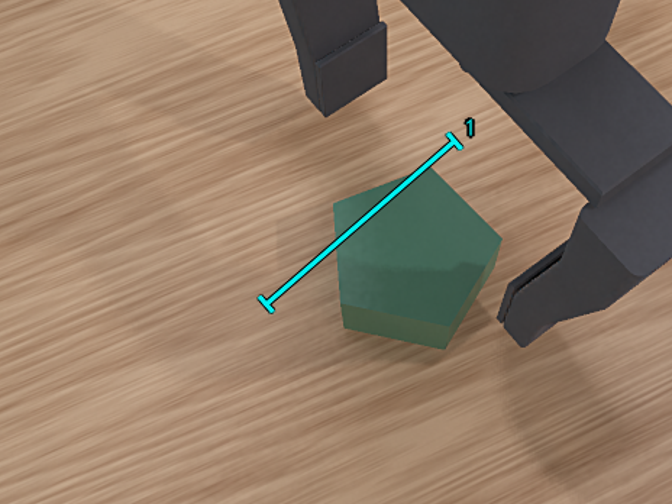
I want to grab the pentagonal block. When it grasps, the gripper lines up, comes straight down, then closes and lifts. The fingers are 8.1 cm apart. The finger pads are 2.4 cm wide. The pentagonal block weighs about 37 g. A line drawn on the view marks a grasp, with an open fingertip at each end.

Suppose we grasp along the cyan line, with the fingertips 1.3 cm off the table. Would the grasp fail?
No.
